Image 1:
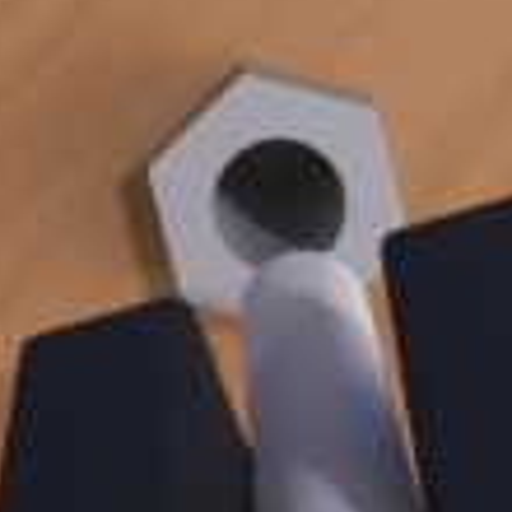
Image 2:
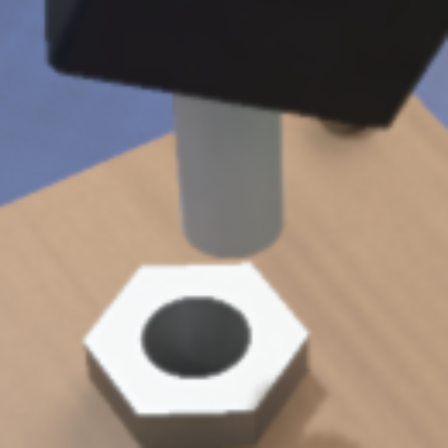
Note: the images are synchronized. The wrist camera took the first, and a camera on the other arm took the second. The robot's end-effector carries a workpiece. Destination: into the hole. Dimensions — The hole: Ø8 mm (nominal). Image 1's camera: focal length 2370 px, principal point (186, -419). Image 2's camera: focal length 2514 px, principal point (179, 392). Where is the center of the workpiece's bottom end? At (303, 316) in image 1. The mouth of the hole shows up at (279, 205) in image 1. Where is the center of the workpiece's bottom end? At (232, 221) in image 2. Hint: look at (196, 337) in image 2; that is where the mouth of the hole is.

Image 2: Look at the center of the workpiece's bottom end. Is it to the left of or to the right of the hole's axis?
Right
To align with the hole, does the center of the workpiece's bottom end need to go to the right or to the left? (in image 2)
Left
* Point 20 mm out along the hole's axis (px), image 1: (296, 309)
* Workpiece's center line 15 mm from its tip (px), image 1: (320, 413)
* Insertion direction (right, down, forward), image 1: [0.00, 0.00, 1.00]
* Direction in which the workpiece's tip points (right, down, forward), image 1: [0.00, 0.00, 1.00]
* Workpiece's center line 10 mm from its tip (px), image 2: (227, 113)
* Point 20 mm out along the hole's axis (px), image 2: (182, 133)
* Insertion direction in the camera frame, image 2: [0.05, 0.64, 0.76]
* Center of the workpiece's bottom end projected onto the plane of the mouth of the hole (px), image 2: (238, 335)
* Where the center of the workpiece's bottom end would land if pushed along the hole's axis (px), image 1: (292, 254)
